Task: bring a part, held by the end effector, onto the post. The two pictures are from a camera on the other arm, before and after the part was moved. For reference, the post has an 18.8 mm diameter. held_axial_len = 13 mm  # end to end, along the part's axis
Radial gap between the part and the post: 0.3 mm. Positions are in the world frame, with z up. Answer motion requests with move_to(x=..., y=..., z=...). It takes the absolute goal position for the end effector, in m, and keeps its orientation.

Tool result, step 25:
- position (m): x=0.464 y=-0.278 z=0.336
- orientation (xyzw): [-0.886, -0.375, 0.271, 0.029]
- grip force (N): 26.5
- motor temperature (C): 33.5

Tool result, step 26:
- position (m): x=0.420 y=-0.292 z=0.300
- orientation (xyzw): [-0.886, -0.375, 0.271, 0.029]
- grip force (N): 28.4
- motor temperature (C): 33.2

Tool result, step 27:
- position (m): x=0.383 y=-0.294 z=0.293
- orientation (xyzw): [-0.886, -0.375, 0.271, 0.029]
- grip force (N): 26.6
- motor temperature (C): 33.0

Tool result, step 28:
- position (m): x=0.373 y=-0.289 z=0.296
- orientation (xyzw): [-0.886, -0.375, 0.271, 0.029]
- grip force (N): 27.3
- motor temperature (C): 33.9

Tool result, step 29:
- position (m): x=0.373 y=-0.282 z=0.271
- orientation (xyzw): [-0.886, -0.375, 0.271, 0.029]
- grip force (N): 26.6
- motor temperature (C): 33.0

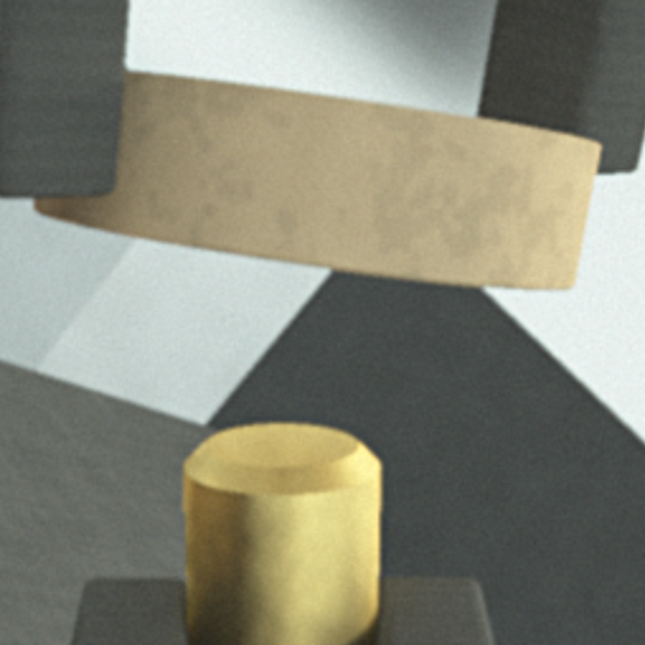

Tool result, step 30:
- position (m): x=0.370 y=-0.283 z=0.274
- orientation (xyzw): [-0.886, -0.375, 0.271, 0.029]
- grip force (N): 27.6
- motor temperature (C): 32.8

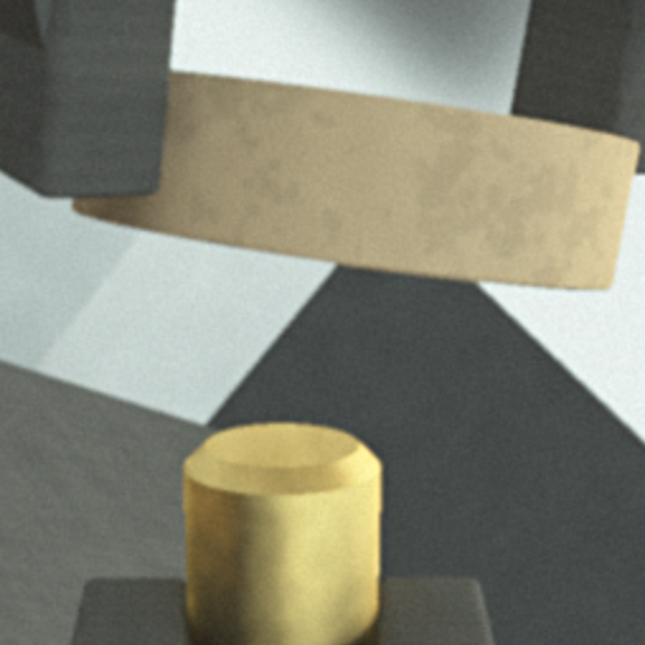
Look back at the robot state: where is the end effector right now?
x=0.370 y=-0.283 z=0.274

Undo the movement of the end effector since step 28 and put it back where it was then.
move_to(x=0.373, y=-0.289, z=0.296)
